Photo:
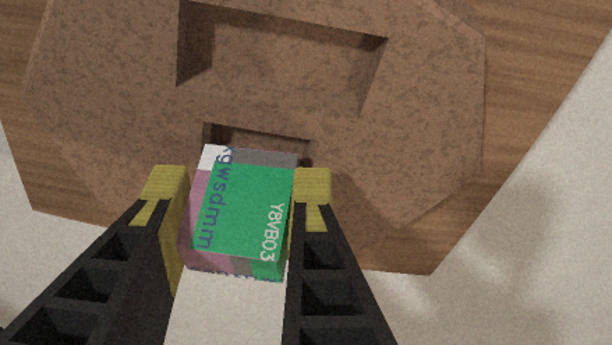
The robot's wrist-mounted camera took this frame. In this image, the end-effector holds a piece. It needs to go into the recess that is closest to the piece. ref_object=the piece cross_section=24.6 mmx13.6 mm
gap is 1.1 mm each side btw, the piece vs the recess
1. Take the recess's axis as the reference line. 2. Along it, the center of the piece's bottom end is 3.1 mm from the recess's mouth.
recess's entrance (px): (257, 155)
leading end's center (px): (253, 162)
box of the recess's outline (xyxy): [207, 127, 311, 179]
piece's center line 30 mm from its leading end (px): (229, 264)
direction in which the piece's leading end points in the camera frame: [0.12, -0.72, 0.69]
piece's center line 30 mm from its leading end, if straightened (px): (239, 262)
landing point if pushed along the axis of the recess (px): (255, 153)

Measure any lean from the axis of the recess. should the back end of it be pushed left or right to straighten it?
right

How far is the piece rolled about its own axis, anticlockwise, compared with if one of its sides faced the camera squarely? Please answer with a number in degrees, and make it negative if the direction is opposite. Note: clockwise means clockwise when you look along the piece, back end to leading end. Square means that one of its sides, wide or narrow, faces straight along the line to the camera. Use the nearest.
14

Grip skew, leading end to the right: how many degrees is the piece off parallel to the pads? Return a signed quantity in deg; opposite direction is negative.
7

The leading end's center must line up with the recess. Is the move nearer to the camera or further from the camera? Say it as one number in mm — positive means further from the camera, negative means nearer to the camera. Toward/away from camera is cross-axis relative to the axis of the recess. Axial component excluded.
0.5

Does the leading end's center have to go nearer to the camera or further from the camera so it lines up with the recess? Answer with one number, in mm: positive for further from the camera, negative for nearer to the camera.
0.5

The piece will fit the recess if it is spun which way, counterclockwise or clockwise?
clockwise

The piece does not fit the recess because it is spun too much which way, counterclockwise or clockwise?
counterclockwise

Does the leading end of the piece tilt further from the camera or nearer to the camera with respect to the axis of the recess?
nearer

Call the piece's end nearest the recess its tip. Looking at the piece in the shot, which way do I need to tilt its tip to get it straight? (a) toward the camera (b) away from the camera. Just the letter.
b
